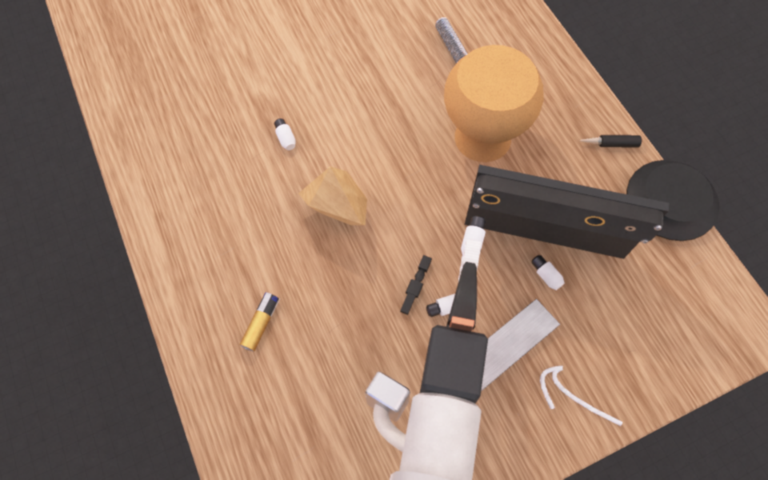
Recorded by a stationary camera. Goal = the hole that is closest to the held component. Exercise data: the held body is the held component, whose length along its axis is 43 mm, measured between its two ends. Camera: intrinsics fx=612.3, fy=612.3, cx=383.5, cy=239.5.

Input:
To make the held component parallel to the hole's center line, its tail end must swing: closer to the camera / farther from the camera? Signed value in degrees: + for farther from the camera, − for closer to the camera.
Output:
-3

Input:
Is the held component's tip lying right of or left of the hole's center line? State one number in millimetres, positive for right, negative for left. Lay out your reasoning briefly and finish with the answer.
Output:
Tip at (479, 217), hole at (490, 199)
Gap along the axis ≈ 28.4 mm
Pushed straight in, it lands at (484, 193)
Its miss has a component of 7.4 px left
Scale that way ≈ 0.98 px/mm
Offset = 7.4 / 0.98 = 7.6 mm
Answer: -7.6

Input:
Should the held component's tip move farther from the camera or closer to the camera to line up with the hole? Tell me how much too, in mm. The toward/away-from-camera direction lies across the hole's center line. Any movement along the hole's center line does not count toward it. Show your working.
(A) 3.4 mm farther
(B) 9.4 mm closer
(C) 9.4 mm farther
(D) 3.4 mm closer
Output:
Tip at (479, 217), hole at (490, 199)
Gap along the axis ≈ 28.4 mm
Pushed straight in, it lands at (484, 193)
Its miss has a component of 4.4 px closer to the camera
Scale that way ≈ 0.47 px/mm
Offset = 4.4 / 0.47 = 9.4 mm
Answer: C

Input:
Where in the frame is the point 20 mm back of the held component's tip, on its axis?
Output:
(474, 235)

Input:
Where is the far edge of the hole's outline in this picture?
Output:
(489, 202)

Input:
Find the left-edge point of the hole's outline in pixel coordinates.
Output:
(483, 197)

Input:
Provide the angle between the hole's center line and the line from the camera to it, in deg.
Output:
62°

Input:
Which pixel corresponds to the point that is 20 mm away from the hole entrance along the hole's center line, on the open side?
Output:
(487, 216)

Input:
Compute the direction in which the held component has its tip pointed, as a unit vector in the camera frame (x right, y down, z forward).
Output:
[0.29, -0.90, 0.33]

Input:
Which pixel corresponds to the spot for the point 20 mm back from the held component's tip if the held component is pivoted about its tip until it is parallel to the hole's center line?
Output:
(475, 235)
